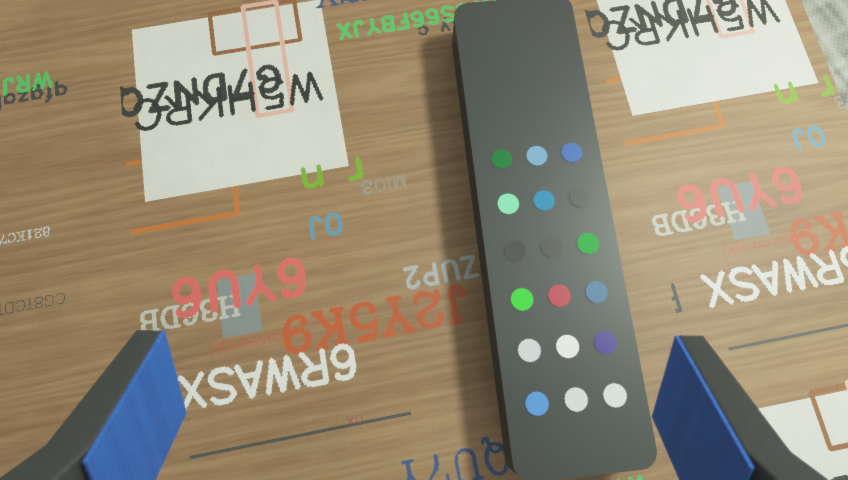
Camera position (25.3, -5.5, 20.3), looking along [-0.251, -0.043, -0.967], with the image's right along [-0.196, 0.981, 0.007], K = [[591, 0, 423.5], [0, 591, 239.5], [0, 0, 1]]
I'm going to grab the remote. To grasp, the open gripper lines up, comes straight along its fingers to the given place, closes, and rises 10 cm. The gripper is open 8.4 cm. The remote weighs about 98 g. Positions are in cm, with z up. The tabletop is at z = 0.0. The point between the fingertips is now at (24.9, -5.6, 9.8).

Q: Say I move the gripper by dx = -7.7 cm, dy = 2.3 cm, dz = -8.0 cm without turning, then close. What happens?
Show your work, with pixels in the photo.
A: Open fingertips: (405, 165) and (656, 167)
Their height above the table: 1.8 cm
Way in: clear.
The fingers overlap it by 0.8 cm from their tips.
Width at the pads: 4.4 cm
Once gripped, the pads press on it about 10° from head-on.
Weight: about 98 g
Center of mass: (540, 219)
The pads can hold that.
Answer: It's held firmly, and lifts cleanly.

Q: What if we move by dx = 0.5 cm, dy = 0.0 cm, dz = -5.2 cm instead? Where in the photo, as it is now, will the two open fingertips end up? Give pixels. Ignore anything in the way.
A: (250, 400) and (577, 403)

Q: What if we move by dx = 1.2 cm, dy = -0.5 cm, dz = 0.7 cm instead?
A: (107, 440) and (641, 444)

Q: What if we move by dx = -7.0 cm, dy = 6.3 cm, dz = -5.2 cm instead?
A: (539, 177) and (834, 180)

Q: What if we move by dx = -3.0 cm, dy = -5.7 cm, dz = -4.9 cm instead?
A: (77, 225) and (389, 228)
